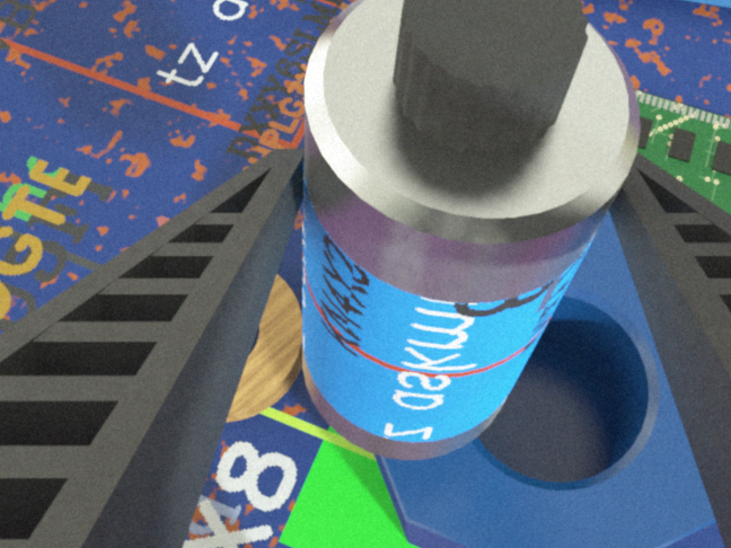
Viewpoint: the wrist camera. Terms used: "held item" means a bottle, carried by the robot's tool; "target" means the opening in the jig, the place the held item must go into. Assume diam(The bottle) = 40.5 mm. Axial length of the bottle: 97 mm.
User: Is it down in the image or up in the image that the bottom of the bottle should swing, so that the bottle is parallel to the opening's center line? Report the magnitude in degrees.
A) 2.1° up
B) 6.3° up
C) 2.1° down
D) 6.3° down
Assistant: B
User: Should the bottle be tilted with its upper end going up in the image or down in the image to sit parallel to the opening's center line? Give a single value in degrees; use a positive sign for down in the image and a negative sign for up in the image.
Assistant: 6.3
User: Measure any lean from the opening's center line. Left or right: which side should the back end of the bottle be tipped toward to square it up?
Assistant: Left
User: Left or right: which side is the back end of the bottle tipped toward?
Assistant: Right
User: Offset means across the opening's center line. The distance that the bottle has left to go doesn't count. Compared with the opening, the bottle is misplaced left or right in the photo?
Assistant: Left
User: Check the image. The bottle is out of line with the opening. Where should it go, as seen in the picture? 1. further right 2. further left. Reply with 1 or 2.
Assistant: 1
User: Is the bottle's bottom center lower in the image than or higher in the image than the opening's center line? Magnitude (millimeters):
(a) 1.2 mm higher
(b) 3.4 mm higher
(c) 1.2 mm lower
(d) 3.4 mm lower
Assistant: d
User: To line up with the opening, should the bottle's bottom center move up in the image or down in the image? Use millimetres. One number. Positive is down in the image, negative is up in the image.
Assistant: -3.4
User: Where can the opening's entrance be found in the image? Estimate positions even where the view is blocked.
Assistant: (555, 381)
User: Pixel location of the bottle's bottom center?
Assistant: (407, 357)
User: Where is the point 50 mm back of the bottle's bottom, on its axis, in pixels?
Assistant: (440, 231)
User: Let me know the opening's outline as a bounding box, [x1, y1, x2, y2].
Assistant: [461, 292, 650, 480]
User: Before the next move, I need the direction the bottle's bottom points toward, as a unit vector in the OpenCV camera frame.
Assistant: [-0.14, 0.55, 0.83]
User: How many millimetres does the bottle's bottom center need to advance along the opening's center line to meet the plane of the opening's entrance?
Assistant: 30.9 mm
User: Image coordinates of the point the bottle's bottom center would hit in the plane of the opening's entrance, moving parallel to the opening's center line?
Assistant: (409, 395)
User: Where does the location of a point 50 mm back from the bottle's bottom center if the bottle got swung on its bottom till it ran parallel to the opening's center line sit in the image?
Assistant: (404, 263)
